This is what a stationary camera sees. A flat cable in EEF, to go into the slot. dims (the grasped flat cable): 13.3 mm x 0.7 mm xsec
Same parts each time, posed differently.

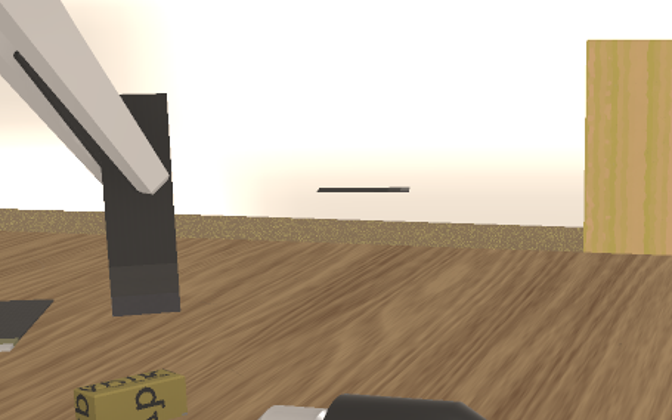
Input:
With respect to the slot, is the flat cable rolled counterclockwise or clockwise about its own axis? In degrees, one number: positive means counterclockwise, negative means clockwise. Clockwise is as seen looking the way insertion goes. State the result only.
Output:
-26

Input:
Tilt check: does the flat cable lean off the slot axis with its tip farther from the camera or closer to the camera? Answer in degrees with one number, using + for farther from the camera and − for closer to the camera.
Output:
0

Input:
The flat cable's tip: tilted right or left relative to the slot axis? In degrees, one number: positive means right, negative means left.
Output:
0
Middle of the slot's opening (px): (130, 381)
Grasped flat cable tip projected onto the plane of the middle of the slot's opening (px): (151, 379)
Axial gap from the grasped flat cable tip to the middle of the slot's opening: 14 mm

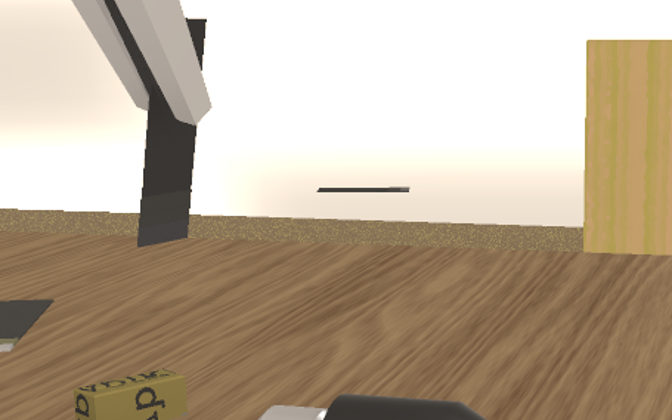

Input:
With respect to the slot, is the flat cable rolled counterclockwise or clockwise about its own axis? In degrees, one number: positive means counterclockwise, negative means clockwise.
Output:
14

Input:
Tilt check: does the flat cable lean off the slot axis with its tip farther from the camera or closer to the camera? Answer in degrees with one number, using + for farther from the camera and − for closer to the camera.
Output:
7

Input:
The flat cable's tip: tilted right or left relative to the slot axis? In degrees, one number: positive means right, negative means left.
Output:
-8
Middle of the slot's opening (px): (130, 381)
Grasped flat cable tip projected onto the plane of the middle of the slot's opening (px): (172, 381)
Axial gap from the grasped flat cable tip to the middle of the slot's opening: 29 mm
